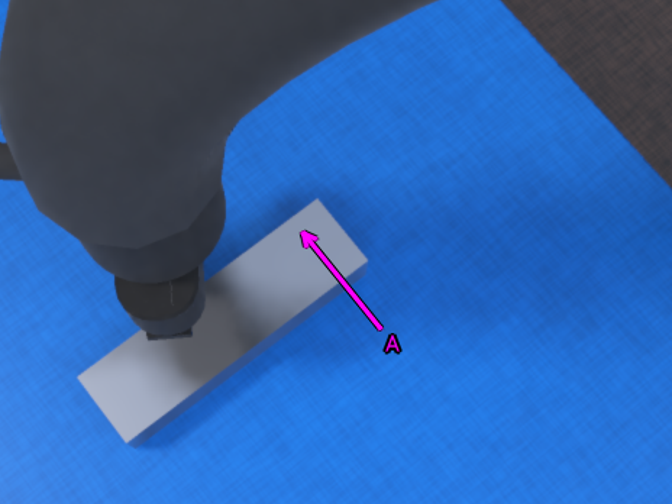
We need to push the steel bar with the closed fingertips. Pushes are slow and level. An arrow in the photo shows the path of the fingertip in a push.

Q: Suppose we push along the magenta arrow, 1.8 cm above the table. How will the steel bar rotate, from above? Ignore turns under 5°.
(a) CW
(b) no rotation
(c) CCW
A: c
